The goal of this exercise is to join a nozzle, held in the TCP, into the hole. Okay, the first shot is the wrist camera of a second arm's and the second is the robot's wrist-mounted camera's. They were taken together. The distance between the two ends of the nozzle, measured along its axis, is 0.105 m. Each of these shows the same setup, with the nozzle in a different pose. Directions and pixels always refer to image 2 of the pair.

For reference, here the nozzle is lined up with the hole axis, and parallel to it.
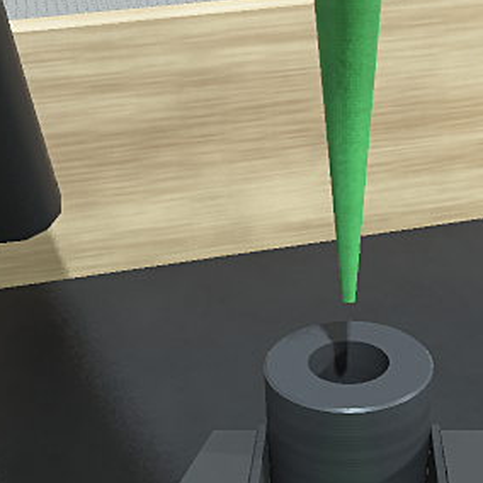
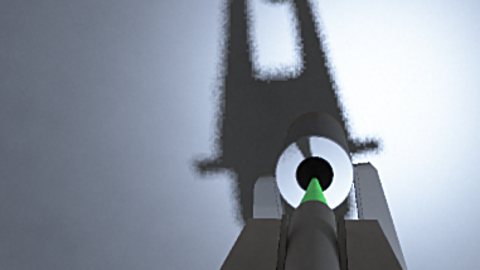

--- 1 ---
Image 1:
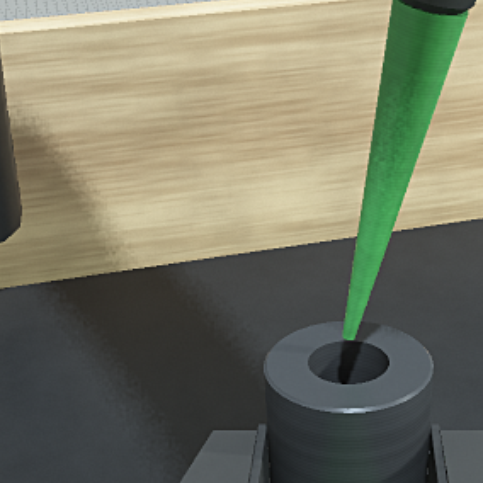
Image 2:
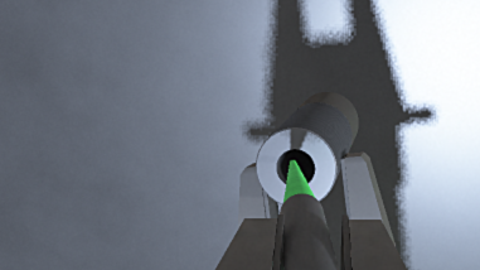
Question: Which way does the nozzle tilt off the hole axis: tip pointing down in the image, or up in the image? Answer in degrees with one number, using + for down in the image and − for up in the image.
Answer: -1

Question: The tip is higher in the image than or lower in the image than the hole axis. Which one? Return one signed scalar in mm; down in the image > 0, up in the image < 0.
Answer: -2

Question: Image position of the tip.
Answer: (293, 163)

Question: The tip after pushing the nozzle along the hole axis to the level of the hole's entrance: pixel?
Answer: (294, 160)

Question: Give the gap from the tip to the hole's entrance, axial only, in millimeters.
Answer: 3 mm

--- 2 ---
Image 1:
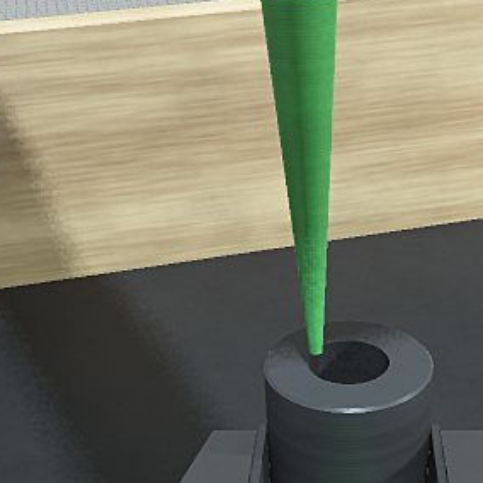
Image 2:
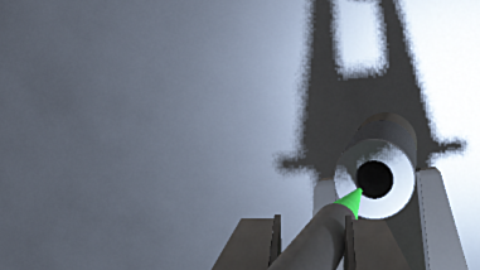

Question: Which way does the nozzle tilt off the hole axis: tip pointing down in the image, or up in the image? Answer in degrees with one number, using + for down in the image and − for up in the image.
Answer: 3

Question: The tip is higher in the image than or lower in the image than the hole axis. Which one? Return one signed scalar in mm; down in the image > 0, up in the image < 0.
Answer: 3

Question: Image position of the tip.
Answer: (358, 191)

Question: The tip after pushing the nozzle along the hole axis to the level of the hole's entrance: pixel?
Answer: (359, 188)

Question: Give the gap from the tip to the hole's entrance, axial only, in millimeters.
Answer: 3 mm

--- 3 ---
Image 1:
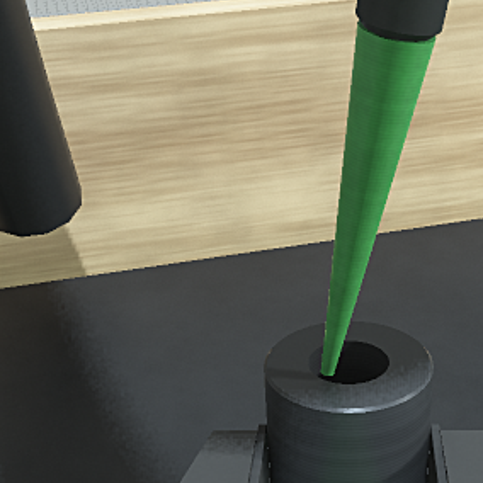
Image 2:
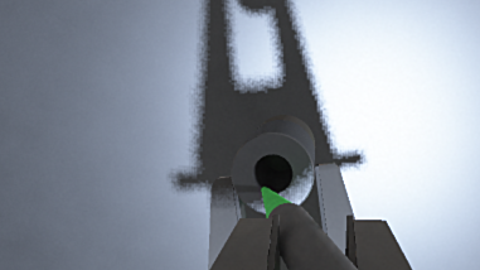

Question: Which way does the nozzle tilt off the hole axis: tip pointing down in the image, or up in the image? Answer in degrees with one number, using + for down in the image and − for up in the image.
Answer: 0

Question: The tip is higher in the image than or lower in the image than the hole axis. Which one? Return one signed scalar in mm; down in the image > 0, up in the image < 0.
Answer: 4

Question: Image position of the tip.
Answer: (264, 190)

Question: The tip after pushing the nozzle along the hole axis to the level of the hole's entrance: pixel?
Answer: (264, 189)

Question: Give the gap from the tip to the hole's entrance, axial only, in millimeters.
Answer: 1 mm
